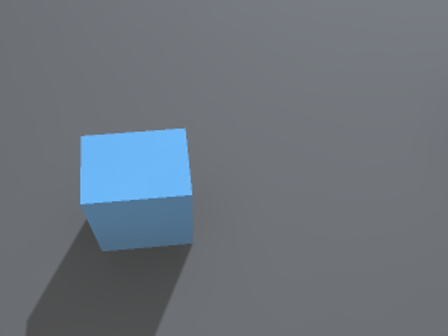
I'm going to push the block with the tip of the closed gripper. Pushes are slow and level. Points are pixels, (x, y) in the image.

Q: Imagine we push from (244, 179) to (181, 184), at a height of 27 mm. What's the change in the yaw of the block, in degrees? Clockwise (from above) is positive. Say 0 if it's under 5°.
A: 0
